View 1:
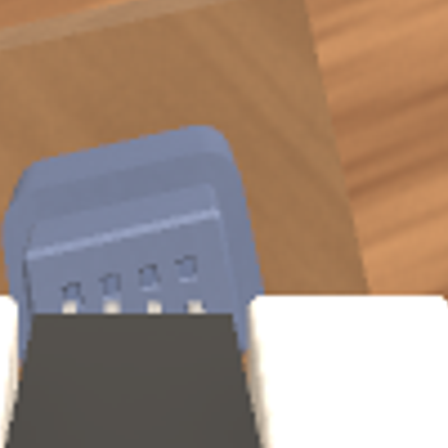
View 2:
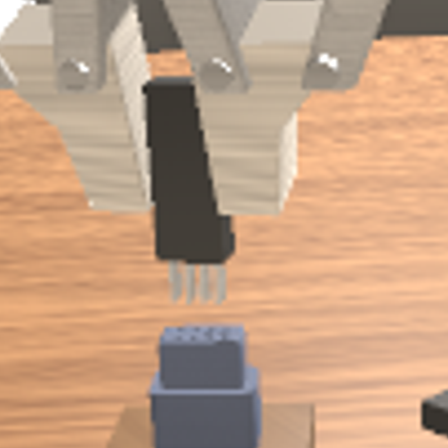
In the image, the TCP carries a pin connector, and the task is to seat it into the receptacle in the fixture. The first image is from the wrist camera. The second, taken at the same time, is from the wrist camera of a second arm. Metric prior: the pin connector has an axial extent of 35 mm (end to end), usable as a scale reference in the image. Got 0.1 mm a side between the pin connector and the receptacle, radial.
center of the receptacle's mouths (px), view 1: (133, 305)
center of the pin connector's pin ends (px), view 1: (133, 334)
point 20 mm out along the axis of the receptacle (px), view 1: (133, 427)
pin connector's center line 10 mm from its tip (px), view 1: (133, 395)
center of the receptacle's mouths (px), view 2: (201, 333)
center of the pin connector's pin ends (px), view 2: (199, 300)
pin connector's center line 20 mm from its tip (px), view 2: (190, 177)
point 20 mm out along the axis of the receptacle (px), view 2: (193, 212)
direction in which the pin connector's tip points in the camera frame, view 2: [0.05, 0.91, 0.40]
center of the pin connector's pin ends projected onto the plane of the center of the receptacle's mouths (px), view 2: (201, 333)
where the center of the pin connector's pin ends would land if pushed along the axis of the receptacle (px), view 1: (133, 305)
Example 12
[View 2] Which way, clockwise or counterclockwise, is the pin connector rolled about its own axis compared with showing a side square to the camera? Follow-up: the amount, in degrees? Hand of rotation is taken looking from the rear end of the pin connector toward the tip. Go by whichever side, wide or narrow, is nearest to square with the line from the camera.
Can't tell exactly from this view: probably between 52.0° clockwise and 12.0° clockwise. A closer look or another angle would help.
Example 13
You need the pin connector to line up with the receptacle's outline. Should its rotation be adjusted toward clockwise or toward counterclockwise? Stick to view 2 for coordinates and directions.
It should be adjusted toward counterclockwise.
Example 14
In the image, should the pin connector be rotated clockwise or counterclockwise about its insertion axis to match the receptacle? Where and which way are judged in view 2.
counterclockwise
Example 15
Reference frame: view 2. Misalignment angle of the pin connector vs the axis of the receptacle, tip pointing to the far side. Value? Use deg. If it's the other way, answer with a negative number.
0.0
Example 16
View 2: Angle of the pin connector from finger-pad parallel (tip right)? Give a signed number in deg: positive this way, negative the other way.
0.0
